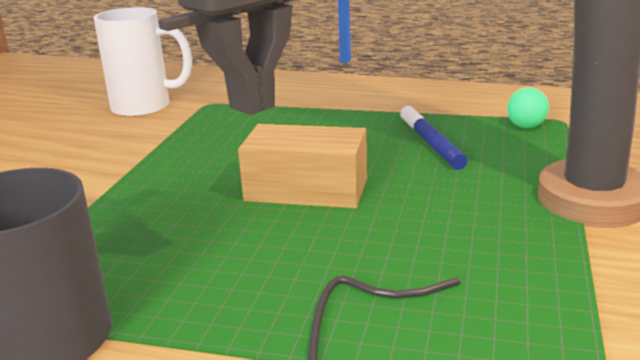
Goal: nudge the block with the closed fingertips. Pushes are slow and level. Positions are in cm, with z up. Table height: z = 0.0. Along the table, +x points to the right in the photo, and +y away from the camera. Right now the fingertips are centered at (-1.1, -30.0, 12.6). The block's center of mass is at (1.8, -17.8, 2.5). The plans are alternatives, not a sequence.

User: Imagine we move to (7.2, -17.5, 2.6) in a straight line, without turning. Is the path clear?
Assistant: No

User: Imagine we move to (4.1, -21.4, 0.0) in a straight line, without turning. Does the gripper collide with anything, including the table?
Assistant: Yes

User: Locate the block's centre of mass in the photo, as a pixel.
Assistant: (305, 164)
